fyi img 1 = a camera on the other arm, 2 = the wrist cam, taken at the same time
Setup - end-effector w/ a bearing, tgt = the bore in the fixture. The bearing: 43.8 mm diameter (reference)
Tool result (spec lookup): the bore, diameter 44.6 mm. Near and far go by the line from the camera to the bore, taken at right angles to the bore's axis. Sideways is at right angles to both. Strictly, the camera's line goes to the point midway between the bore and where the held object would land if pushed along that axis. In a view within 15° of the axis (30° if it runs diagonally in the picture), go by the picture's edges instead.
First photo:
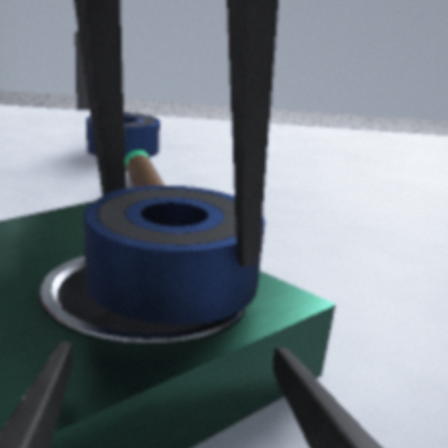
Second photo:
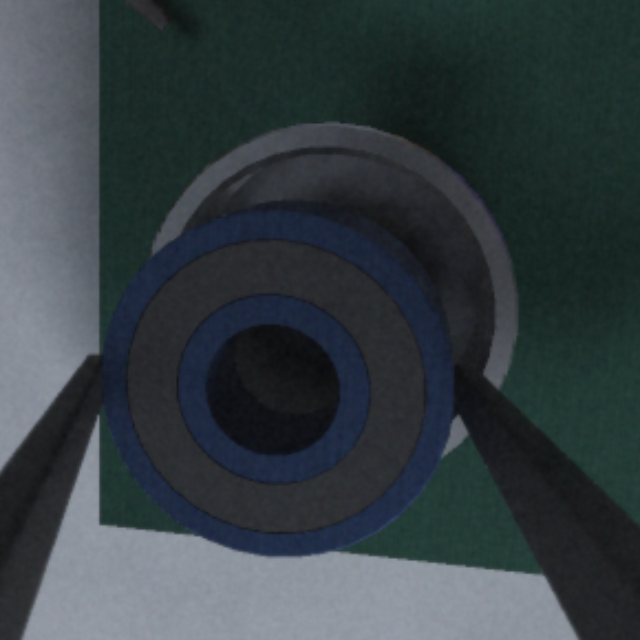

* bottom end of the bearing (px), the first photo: x=171, y=280
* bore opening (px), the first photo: x=144, y=288
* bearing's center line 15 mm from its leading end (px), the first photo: x=173, y=225
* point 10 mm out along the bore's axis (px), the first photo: x=145, y=251
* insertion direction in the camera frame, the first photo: [-0.04, 0.87, 0.49]
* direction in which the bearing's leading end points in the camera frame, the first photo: [-0.03, 0.86, 0.51]
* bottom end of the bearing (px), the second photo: x=293, y=357
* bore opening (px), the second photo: x=324, y=316
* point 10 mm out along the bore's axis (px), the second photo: x=316, y=332
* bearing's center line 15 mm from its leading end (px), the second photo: x=276, y=384
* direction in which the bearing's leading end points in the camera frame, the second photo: [0.17, -0.20, 0.96]
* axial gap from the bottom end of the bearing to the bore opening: 1.9 mm
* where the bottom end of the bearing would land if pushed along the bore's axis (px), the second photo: x=295, y=353
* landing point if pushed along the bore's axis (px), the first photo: x=171, y=287
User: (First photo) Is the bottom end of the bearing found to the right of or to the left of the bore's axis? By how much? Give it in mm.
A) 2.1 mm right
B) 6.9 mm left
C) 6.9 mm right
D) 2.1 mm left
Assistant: C
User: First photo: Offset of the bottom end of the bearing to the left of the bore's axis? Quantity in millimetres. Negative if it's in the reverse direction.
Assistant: -6.9
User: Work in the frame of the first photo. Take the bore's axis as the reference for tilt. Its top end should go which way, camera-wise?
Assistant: Away from the camera.
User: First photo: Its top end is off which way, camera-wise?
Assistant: Toward the camera.
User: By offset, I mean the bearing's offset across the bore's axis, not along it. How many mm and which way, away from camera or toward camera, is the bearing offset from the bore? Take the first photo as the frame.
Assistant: 1.0 mm away from the camera.
